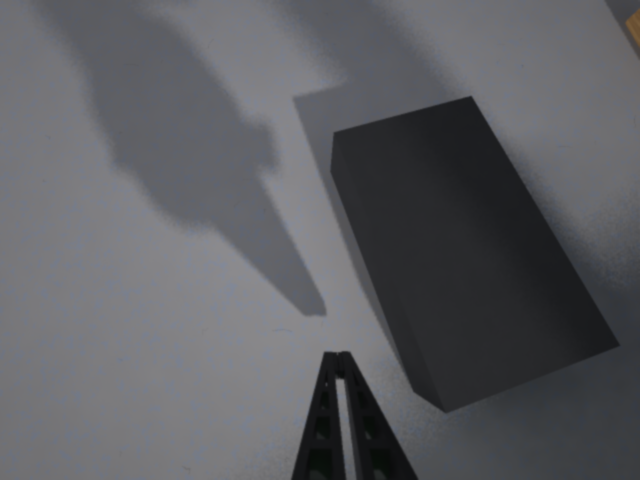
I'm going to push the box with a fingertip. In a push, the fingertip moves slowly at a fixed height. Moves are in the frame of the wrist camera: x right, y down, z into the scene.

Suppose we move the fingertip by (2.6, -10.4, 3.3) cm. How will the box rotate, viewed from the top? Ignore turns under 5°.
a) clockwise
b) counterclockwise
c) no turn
a

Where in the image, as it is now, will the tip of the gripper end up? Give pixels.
(377, 161)

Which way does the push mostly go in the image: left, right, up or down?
up
